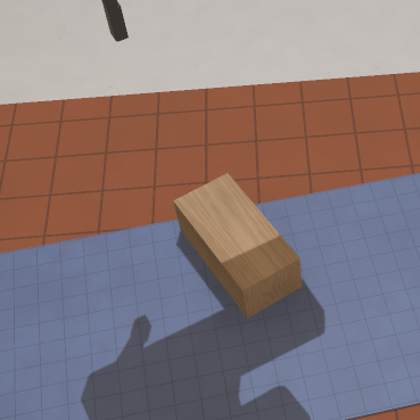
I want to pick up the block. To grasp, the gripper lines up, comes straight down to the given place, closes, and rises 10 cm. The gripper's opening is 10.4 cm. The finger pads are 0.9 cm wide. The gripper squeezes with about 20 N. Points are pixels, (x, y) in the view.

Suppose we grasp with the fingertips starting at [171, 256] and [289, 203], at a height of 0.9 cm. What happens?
It's held firmly, and lifts cleanly.
